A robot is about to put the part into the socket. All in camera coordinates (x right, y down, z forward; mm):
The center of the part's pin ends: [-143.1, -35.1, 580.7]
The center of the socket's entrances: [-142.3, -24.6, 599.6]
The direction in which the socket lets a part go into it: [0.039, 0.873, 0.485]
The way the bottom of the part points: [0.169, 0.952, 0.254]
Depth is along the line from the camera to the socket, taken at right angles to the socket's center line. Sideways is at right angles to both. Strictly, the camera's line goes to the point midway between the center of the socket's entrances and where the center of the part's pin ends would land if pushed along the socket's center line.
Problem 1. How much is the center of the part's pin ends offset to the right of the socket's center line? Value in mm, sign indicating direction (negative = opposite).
-3.2

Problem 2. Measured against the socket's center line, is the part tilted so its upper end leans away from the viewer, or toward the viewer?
away

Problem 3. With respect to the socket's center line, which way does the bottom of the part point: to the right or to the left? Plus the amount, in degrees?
right, 3°

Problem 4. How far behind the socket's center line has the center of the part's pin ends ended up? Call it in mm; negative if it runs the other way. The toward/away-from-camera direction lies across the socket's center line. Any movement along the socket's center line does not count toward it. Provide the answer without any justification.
-10.9
